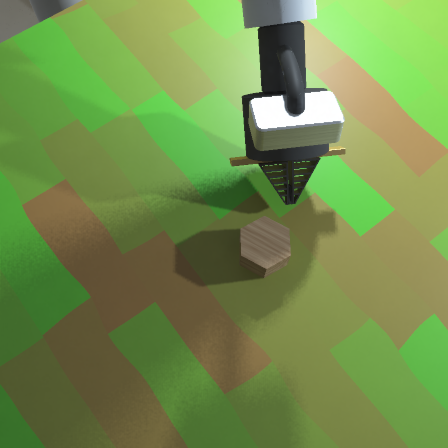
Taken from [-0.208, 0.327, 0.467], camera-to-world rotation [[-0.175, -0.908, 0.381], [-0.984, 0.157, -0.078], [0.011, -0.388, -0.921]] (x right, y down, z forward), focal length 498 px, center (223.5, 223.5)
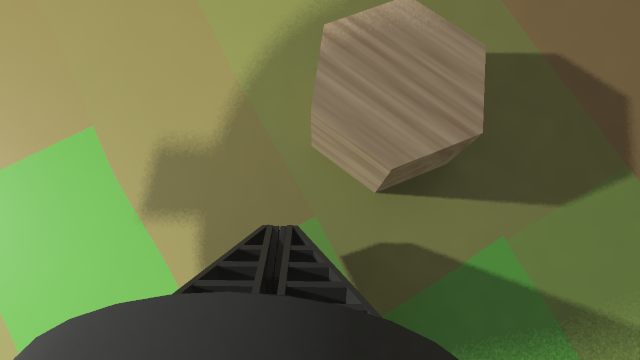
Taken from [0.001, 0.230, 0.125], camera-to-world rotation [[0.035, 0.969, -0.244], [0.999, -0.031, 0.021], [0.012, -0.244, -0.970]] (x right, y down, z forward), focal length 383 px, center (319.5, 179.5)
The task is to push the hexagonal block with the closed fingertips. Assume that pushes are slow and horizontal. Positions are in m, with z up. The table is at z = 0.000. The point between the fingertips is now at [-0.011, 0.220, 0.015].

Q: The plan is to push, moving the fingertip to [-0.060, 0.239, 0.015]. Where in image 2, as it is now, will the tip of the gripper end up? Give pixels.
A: [339, 79]

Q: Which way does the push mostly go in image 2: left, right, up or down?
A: up

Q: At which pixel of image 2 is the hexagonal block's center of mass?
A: [390, 100]

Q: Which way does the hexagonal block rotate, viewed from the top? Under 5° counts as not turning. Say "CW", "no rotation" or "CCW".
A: CW
